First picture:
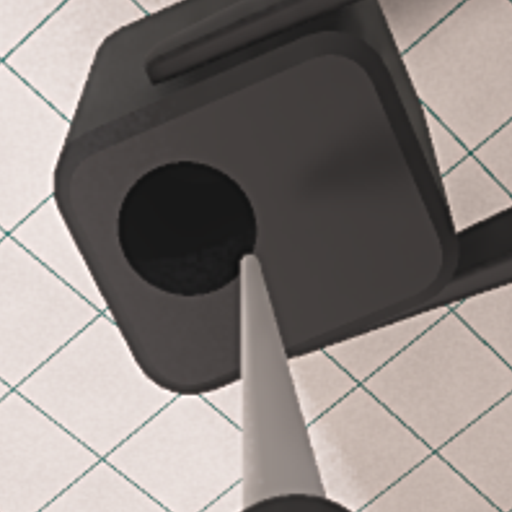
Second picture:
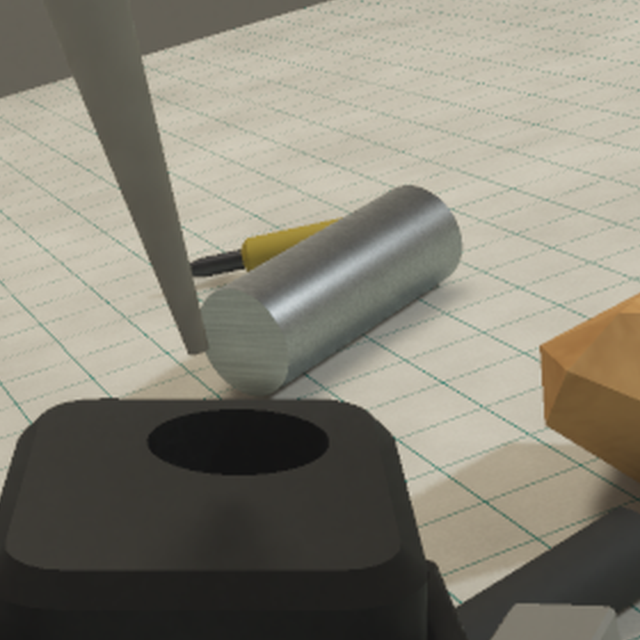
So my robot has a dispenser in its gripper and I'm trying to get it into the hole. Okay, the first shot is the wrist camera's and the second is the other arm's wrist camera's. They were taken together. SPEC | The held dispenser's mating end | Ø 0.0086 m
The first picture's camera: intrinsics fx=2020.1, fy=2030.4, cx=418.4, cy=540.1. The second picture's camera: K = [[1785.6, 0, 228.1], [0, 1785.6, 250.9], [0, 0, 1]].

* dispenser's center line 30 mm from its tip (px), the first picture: [276, 444]
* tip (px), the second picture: [198, 351]
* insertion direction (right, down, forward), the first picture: [-0.06, -0.44, 0.90]
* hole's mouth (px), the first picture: [187, 229]
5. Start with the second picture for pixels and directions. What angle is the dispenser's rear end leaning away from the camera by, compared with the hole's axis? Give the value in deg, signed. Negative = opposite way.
2.0
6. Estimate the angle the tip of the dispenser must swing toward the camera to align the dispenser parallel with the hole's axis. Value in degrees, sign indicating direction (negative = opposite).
-2.0
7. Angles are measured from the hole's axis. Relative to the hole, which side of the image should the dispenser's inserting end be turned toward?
Left
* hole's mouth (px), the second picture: [238, 440]
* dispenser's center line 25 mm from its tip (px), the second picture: [100, 43]
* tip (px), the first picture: [250, 261]
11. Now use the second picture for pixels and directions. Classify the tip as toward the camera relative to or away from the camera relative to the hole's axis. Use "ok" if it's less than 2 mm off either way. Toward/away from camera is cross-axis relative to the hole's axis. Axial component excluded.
toward
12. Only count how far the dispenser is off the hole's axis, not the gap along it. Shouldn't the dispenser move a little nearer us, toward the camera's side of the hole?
No
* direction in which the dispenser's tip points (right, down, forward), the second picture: [0.29, 0.93, 0.22]
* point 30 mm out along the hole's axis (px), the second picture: [239, 81]
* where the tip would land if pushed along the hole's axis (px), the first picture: [251, 233]
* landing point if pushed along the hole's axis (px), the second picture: [199, 468]
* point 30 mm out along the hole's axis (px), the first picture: [175, 324]
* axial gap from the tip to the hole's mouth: 10 mm
